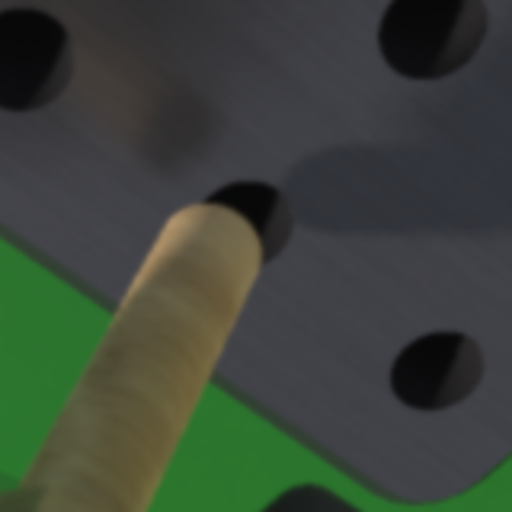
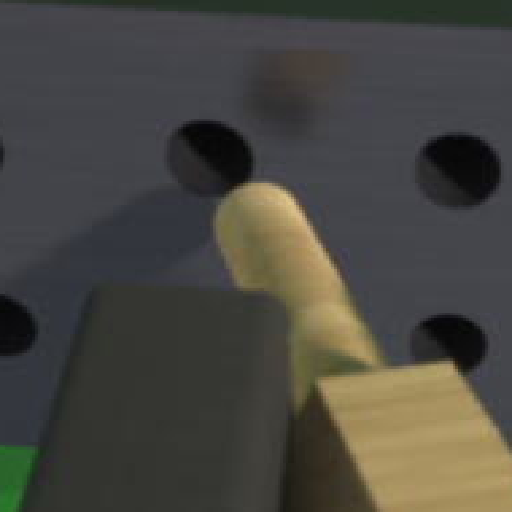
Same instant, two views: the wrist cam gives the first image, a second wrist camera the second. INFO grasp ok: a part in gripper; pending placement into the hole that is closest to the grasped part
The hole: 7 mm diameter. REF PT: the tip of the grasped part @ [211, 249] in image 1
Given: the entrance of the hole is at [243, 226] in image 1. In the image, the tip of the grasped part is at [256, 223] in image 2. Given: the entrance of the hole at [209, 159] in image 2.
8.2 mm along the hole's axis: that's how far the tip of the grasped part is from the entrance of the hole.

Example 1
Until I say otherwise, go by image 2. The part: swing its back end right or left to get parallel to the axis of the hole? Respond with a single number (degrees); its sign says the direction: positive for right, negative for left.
-14
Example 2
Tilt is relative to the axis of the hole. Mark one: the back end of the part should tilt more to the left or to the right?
left
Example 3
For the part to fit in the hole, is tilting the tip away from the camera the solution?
No
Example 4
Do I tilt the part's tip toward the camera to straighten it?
Yes.
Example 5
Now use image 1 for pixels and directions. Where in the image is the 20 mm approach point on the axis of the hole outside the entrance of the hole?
[290, 388]
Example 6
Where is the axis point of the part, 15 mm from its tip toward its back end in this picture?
[150, 367]
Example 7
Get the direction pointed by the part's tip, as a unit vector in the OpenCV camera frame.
[0.33, -0.61, 0.72]
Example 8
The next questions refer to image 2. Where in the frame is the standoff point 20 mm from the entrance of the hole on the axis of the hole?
[175, 315]
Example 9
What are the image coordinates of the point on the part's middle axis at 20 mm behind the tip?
[315, 336]
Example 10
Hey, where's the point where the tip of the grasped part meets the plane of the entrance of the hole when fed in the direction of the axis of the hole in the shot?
[267, 163]
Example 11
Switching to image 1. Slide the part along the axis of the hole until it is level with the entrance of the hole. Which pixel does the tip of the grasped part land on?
[196, 188]
